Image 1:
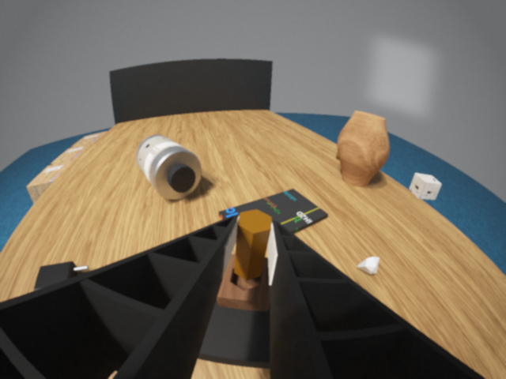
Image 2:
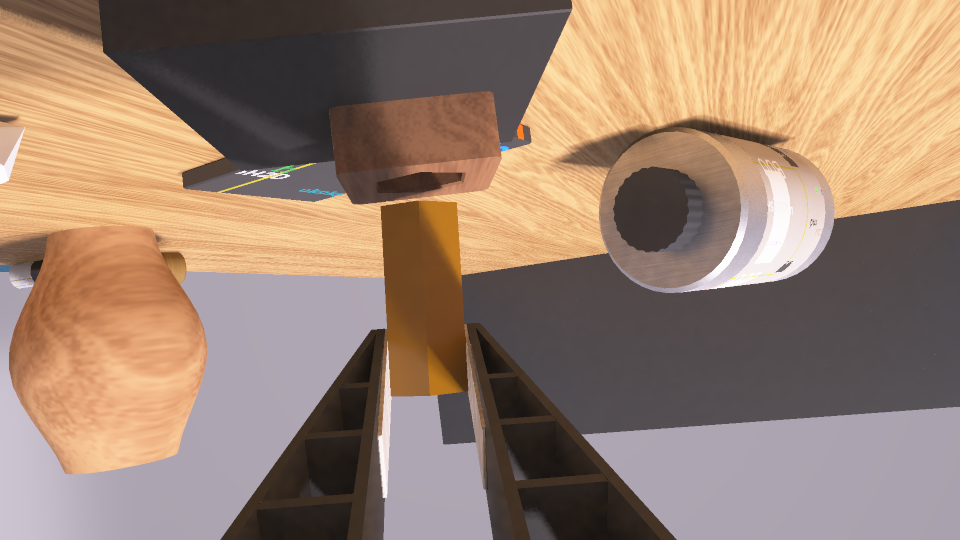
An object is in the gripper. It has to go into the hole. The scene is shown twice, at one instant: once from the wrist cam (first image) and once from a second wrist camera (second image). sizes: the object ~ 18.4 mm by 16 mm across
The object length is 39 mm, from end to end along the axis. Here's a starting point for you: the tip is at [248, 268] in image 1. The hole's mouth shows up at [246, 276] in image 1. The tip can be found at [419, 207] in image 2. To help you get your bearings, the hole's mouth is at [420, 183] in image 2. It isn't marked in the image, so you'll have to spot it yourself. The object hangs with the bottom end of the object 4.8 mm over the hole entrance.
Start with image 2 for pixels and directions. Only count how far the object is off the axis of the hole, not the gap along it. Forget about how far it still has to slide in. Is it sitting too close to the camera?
No
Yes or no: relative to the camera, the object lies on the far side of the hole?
Yes
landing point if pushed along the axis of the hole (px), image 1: [248, 272]
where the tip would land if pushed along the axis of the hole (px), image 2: [416, 186]
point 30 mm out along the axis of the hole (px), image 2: [437, 323]
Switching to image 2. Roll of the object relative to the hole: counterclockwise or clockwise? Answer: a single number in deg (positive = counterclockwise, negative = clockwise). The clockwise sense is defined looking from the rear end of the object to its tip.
0.0
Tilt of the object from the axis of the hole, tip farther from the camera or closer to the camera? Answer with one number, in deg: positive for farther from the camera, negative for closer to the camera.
0.1
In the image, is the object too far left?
Yes
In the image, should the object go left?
No
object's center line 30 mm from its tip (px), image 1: [253, 234]
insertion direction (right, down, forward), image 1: [-0.04, 0.85, 0.52]
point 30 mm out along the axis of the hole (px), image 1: [246, 244]
